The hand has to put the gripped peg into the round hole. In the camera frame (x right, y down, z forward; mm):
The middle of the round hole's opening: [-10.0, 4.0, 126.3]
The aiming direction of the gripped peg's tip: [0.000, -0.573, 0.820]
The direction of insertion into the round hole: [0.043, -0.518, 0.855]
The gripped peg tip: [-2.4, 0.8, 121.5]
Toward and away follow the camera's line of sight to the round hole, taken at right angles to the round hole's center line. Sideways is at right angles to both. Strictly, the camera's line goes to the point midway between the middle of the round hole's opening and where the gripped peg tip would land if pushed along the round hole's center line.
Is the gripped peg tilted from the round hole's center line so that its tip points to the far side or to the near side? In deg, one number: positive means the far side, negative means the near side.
-3

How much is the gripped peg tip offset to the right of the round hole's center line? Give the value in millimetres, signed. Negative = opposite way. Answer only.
7

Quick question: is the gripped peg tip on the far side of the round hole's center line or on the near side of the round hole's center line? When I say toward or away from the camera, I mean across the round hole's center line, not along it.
near side

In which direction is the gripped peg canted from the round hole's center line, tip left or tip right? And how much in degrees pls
left, 3°
